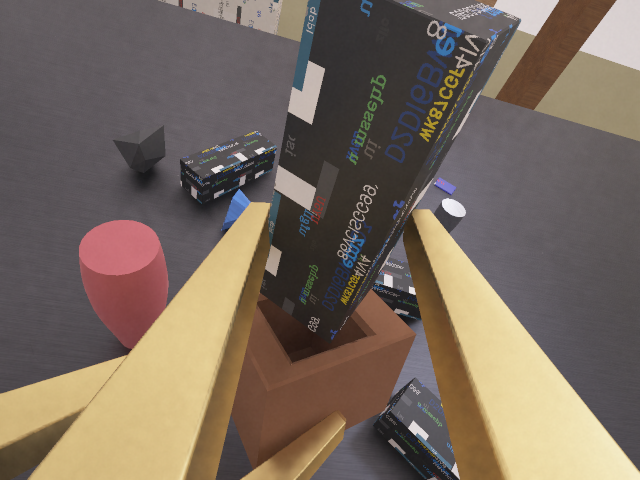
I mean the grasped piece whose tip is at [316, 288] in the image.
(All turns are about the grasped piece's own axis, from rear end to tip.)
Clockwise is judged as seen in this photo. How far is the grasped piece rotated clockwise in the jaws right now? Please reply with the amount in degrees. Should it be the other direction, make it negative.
31
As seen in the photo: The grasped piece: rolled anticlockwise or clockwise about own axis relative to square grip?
Clockwise
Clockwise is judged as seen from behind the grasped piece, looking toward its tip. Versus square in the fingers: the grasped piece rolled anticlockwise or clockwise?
Clockwise
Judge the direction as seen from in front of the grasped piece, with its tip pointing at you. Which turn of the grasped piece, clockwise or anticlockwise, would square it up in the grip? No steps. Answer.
Clockwise
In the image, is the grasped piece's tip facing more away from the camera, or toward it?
Away
